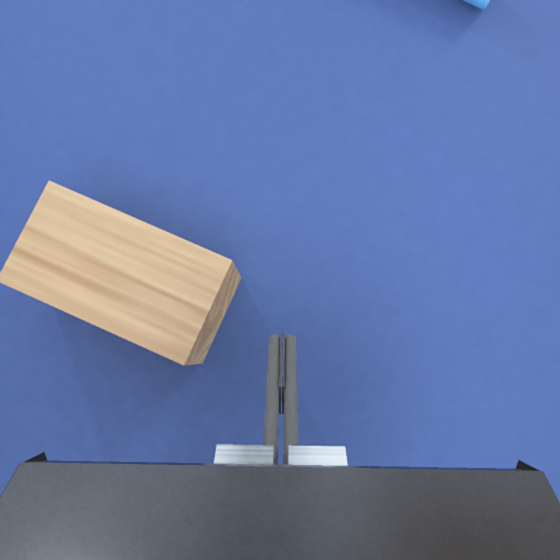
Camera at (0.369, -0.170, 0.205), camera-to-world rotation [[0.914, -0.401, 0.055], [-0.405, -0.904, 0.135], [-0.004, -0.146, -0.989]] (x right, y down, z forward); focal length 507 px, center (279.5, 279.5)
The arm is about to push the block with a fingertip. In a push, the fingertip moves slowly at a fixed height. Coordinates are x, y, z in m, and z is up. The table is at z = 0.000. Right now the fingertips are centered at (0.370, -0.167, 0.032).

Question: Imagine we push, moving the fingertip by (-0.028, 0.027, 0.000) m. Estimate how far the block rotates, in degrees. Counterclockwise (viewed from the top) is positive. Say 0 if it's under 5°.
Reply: 0
